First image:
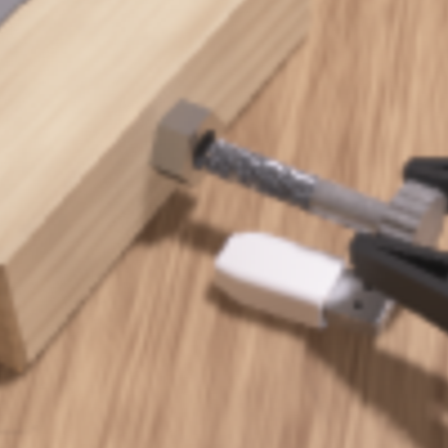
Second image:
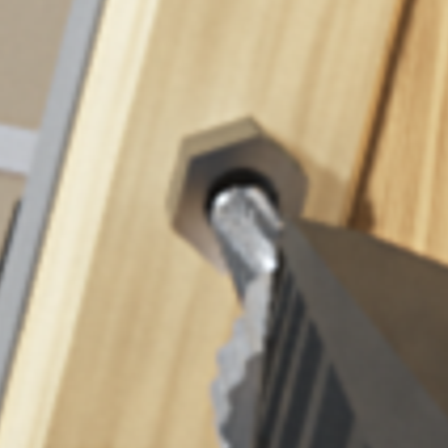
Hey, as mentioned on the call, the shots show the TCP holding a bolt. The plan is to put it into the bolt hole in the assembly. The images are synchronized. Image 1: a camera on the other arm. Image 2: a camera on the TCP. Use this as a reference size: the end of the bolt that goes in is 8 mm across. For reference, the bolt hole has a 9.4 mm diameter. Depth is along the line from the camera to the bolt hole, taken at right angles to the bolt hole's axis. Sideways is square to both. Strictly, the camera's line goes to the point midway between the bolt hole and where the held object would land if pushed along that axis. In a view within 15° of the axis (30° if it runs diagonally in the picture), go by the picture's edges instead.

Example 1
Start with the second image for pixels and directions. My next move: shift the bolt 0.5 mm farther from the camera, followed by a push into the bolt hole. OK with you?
Not yet. That move goes the wrong way. Move the bolt 0.5 mm closer to the camera. Then guide it straight in.
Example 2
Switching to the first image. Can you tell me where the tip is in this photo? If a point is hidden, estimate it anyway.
(213, 156)
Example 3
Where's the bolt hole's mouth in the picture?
(203, 149)
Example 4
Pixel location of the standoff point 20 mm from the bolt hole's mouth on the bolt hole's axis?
(285, 181)
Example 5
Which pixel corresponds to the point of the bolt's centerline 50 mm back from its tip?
(426, 238)
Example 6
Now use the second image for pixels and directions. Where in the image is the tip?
(243, 218)
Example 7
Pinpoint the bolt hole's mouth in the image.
(241, 205)
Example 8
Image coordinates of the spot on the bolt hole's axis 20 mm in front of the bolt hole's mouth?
(269, 268)
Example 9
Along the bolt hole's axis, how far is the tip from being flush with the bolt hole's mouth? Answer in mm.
2.9 mm
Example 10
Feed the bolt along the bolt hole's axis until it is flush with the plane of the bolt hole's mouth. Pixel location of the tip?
(240, 210)
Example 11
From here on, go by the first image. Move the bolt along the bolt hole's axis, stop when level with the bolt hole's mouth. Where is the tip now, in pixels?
(202, 151)
